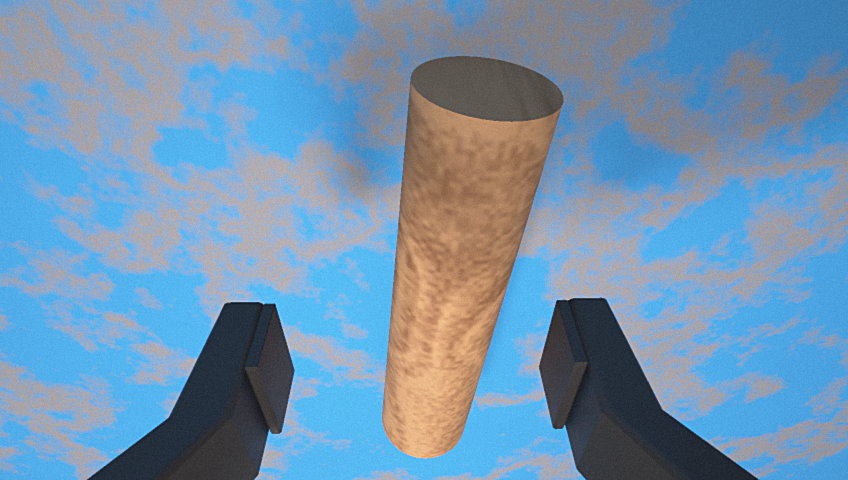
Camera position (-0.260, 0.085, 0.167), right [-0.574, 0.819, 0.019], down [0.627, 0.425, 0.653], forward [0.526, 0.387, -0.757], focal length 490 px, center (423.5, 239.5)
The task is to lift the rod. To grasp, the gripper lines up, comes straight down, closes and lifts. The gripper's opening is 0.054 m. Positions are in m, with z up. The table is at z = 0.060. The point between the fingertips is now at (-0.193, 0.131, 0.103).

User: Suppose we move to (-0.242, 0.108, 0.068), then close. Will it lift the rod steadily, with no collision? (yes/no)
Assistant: no

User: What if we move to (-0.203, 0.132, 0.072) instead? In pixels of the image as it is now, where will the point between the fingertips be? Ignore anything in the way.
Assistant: (441, 213)

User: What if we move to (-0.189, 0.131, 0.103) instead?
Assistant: (406, 345)

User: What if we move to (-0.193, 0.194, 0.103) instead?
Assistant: (618, 421)

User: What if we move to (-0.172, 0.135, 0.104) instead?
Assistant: (380, 391)

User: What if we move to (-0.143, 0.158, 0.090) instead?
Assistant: (395, 418)

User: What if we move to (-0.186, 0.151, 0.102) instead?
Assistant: (470, 376)
